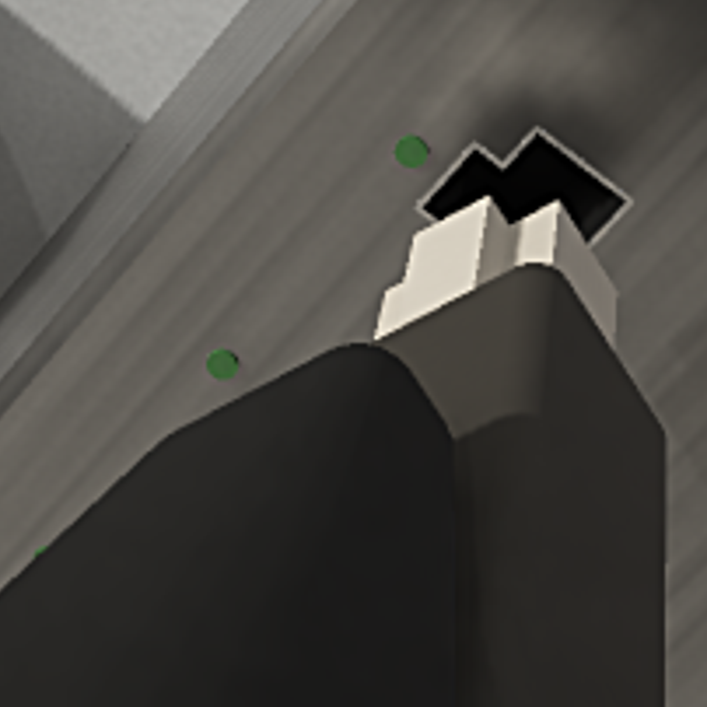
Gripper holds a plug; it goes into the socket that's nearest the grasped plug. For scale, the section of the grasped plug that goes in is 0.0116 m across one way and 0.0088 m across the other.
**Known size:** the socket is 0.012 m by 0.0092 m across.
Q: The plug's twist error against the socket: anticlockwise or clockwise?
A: The twist error is clockwise.

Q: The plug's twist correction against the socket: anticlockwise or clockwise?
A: The twist correction is anticlockwise.

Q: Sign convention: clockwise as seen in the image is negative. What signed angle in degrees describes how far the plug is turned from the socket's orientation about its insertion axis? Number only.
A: -21

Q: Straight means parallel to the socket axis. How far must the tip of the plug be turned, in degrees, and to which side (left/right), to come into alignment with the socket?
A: 3 degrees, right

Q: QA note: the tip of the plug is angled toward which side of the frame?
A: Left

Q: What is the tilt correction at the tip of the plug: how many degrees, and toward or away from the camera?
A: 3° toward the camera

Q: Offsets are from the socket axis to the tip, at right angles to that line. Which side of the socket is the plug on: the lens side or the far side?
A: the lens side

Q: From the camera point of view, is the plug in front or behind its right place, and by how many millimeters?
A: In front, 0.7 mm
